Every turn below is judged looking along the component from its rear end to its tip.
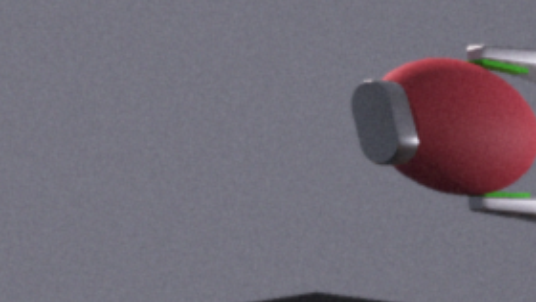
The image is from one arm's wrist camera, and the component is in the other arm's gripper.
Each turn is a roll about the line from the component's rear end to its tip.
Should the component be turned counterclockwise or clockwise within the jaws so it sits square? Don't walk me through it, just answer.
counterclockwise
